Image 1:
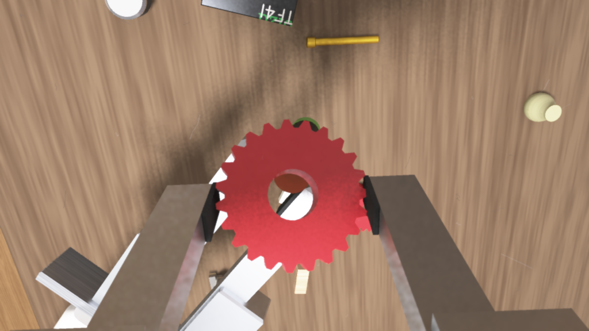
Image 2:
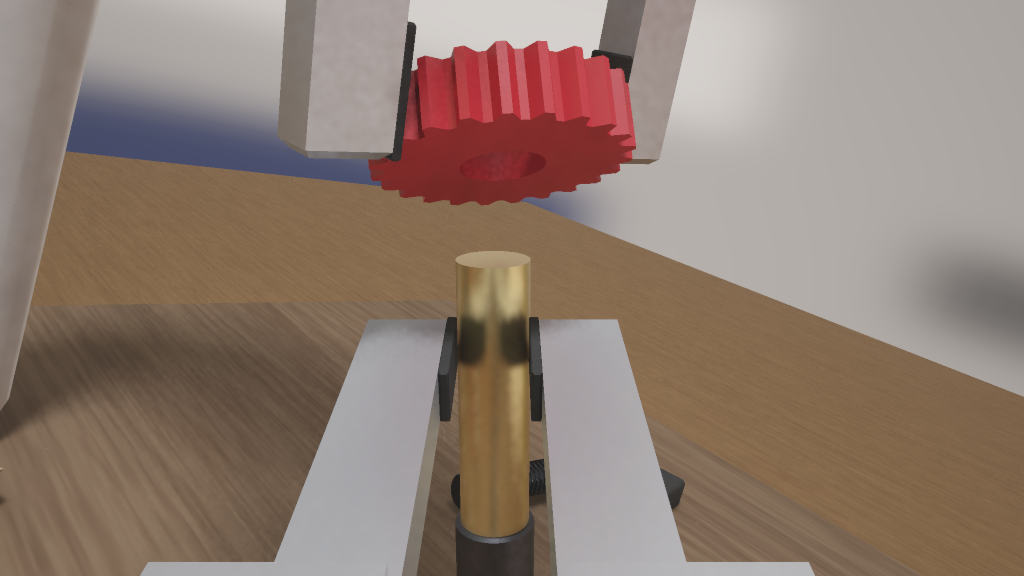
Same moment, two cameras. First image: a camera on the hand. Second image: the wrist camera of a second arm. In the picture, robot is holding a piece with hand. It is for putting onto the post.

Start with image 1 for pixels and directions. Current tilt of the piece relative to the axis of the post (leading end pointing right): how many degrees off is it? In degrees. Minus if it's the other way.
-4
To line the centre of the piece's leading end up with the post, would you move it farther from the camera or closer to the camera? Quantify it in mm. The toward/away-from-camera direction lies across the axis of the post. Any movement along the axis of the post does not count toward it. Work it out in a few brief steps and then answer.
Image 1: leading end at [289, 196], post at [292, 175]
Image 2: leading end at [503, 166], post at [493, 259]
Let g be the gap along the axis, d the offset away from image 1's camera, and s the offset to the right in image 1
s ≈ 1.2 mm
In image 1 it looks 6.7 mm out along the axis: 0.3 g + 0.95 d - 0.01 s = 6.7
In image 2 it looks 15.6 mm out along the axis: 0.97 g - 0.22 d + 0.08 s = 15.6
Solving: g = 16.4 mm, d = 1.9 mm
Answer: closer, 1.9 mm
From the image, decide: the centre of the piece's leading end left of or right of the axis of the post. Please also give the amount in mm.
right, 1.2 mm
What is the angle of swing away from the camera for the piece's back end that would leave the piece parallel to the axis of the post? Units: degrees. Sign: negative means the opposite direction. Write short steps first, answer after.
Leading end at [289, 196]
10 mm back along its center line: [292, 194]
If it were straight, that would be at [286, 208]
The difference has a component of 13.9 px closer to the camera
At about 3.2 px/mm, that's 13.9 / 3.2 = 4.3 mm
Its back end leans asin(4.3 / 10) = 25° that way, so its leading end points farther from the camera
Answer: 25
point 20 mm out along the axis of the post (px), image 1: [286, 194]
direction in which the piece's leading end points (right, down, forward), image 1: [-0.11, 0.14, 0.98]
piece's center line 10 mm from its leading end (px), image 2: [497, 110]
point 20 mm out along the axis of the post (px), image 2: [492, 143]
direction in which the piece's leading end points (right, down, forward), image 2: [0.09, 0.98, -0.17]
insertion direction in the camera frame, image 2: [0.00, 0.96, 0.27]
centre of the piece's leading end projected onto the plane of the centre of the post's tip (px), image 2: [503, 260]
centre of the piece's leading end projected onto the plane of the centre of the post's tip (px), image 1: [293, 181]
